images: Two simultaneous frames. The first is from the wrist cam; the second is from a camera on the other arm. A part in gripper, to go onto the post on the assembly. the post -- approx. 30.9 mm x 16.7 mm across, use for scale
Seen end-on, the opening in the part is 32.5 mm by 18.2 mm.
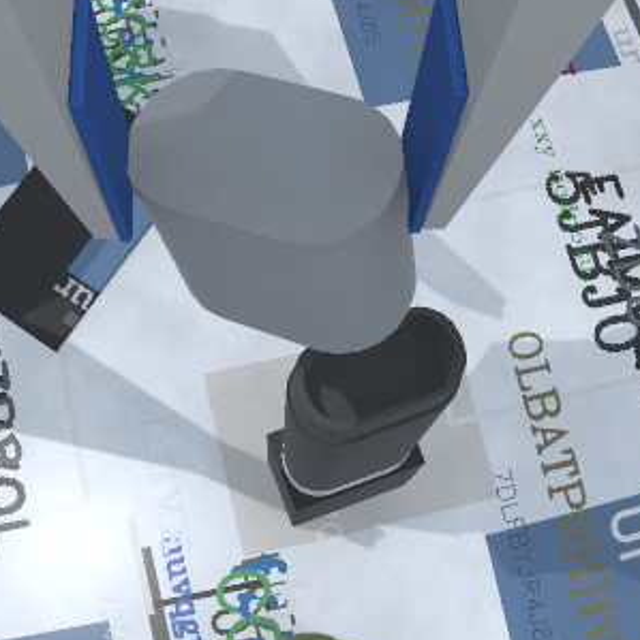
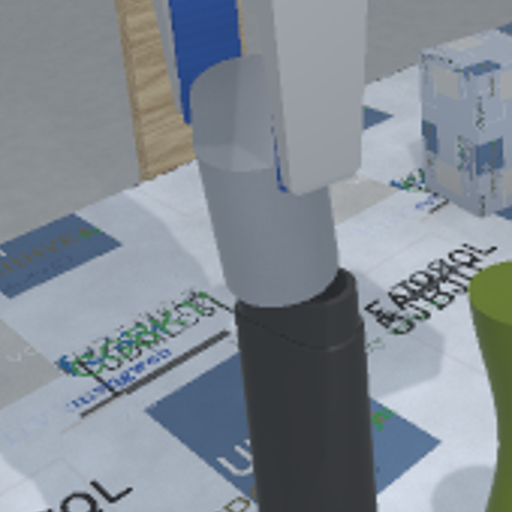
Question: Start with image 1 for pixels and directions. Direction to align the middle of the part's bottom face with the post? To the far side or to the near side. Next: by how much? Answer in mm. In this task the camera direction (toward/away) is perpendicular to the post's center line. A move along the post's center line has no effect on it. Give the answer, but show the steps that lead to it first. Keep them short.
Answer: Image 1: bottom at [298, 271], post at [380, 367]
Image 2: bottom at [276, 238], post at [293, 274]
Let g be the gap along the axis, d the offset away from image 1's camera, and s the offset to the right in image 1
s ≈ -16.6 mm
In image 1 it looks 8.9 mm out along the axis: 0.26 g + 0.95 d + 0.17 s = 8.9
In image 2 it looks 7.4 mm out along the axis: 0.85 g - 0.13 d + 0.52 s = 7.4
Solving: g = 19.9 mm, d = 6.9 mm
Final answer: Near side, 6.9 mm
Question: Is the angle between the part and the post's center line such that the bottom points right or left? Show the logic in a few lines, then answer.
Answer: Bottom at [298, 271]
30 mm back along its center line: [263, 163]
If it were straight, that would be at [303, 193]
The difference has a component of 46.3 px left
At about 7.72 px/mm, that's 46.3 / 7.72 = 6.0 mm
Its rear end leans asin(6.0 / 30) = 12° that way, so its bottom points right
Final answer: Right
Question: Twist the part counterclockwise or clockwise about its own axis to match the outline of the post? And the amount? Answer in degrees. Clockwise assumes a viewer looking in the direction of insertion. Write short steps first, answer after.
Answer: Across its bottom, its midline runs from [194, 238] to [410, 306]
Matched to the post, that would run from [187, 315] to [408, 227]
So it's rolled about 44° clockwise
Final answer: Counterclockwise, 44 degrees
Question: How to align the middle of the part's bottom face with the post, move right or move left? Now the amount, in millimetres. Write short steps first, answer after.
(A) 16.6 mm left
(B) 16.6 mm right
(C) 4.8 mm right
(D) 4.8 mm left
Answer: Bottom at [298, 271], post at [380, 367]
Gap along the axis ≈ 19.9 mm
Pushed straight on, it lands at [295, 309]
Its miss has a component of 95.6 px left
Scale that way ≈ 5.76 px/mm
Offset = 95.6 / 5.76 = 16.6 mm
Final answer: B
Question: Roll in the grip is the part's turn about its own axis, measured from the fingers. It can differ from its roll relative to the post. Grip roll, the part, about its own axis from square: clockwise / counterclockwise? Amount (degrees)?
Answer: Clockwise, 26 degrees
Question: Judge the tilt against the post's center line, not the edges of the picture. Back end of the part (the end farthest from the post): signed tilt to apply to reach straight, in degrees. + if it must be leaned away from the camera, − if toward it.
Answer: -7°
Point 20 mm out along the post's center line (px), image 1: [393, 335]
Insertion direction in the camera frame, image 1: [0.03, 0.25, 0.97]
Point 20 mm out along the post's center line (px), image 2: [286, 196]
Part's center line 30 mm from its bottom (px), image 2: [254, 120]
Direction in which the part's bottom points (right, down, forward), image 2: [0.14, 0.85, 0.51]
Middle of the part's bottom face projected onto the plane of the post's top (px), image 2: [285, 322]
